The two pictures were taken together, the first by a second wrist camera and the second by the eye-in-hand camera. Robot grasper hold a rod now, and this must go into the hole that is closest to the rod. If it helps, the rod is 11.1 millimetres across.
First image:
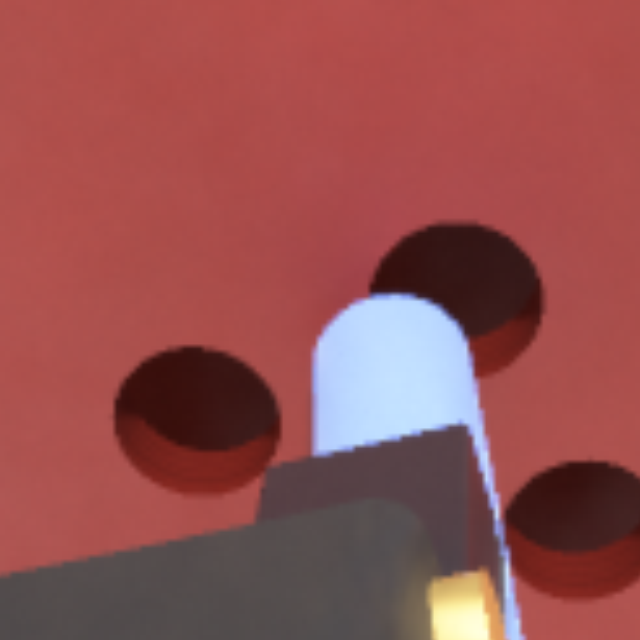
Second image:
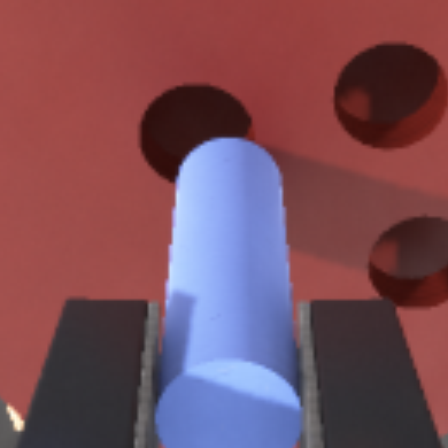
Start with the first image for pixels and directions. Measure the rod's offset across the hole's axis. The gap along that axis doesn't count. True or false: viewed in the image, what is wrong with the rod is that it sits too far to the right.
False
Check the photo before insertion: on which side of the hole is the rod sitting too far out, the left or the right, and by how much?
The left, 4.4 mm
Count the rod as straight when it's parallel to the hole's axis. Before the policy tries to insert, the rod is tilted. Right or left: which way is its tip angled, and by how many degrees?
Left, 3 degrees
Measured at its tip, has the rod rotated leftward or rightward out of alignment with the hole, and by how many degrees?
Leftward, 3°
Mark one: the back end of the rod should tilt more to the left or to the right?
left
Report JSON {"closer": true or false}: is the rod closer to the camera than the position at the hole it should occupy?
{"closer": false}
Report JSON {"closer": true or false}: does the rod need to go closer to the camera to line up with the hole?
{"closer": true}
